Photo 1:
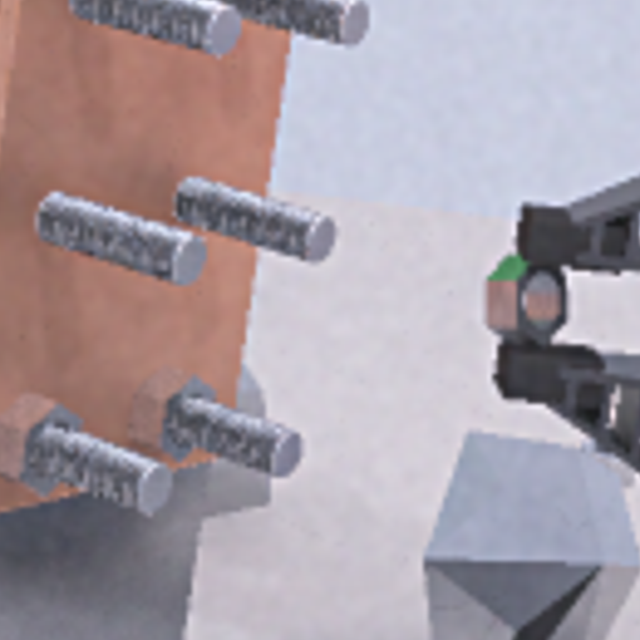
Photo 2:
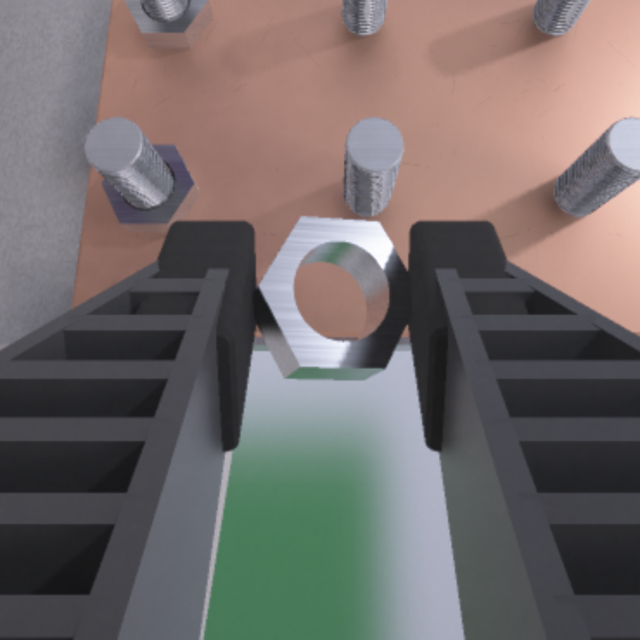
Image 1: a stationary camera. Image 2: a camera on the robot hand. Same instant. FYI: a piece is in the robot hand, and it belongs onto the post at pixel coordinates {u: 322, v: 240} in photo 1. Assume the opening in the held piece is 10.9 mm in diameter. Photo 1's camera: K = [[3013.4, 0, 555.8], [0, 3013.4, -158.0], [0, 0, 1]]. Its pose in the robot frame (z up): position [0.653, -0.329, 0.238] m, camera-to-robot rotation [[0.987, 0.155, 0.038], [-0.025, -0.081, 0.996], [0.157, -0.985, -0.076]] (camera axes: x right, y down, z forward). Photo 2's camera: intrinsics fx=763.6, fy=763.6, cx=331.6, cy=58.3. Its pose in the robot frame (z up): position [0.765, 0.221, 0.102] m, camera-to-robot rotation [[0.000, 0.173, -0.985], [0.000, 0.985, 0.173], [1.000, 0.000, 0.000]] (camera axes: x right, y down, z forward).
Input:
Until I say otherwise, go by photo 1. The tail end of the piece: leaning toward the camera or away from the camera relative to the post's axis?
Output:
toward
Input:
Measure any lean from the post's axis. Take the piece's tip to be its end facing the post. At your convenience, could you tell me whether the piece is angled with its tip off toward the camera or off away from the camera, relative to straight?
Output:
Away
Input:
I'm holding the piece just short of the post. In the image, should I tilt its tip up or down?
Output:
Up
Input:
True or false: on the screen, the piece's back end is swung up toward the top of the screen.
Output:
True
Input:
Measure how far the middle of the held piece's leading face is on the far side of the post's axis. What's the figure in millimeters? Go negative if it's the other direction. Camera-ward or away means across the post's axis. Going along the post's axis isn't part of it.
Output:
30.0
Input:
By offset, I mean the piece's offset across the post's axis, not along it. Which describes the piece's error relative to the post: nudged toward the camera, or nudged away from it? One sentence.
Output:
It's nudged away from the camera.
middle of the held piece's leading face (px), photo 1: (509, 299)
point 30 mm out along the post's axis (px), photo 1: (446, 278)
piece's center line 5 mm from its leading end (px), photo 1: (529, 300)
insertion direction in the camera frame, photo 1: [-0.83, -0.17, 0.52]
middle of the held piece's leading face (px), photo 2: (322, 307)
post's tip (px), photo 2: (375, 143)
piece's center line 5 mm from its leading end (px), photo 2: (333, 297)
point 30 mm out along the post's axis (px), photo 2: (386, 74)
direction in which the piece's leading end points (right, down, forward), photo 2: [-0.26, 0.50, 0.83]
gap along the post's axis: 27.3 mm
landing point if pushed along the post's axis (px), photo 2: (324, 326)
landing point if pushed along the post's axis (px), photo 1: (399, 266)
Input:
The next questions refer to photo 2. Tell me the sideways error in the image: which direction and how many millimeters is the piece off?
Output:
Left, 8.3 mm
